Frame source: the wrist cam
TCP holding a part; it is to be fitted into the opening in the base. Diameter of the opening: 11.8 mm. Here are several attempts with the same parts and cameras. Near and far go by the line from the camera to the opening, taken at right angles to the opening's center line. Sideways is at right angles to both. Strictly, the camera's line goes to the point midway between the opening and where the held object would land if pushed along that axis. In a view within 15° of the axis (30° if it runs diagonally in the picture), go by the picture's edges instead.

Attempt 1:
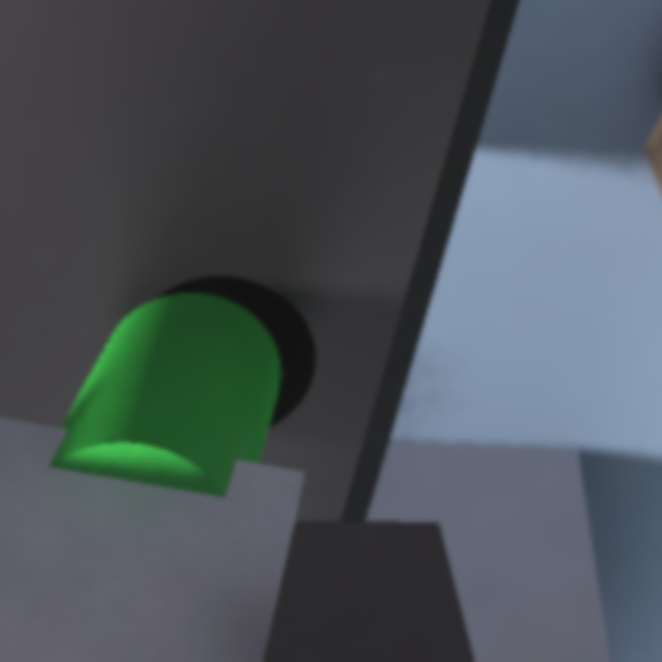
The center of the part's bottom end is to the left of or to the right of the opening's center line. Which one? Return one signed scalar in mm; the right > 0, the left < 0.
-1.5

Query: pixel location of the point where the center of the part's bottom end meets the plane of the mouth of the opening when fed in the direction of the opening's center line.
(197, 359)

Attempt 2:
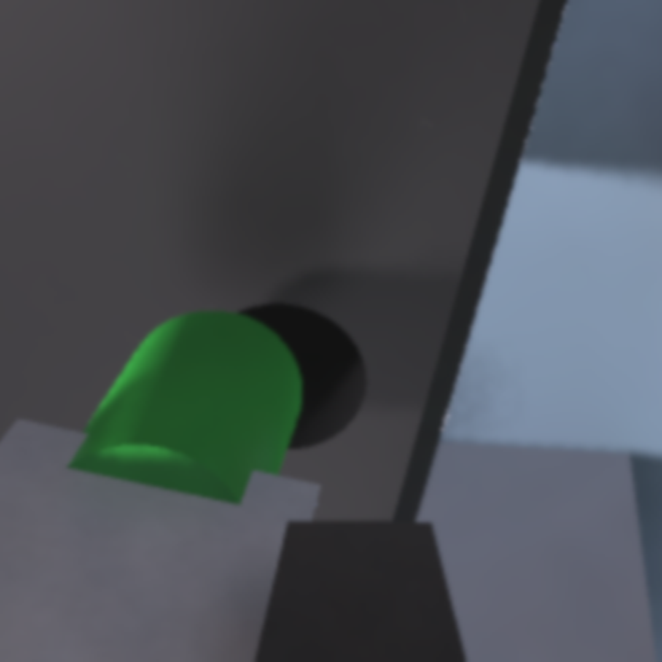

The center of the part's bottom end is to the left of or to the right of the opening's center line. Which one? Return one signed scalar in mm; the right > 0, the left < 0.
-3.8

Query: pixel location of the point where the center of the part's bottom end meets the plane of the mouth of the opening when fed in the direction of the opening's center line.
(241, 331)

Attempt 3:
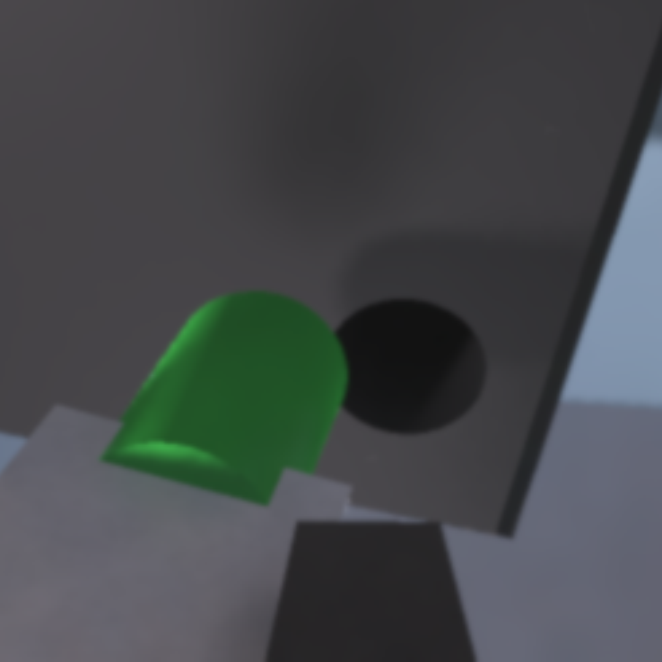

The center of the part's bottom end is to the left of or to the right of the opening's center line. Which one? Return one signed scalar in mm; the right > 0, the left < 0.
-9.3

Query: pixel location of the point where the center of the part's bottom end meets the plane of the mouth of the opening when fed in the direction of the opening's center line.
(292, 286)
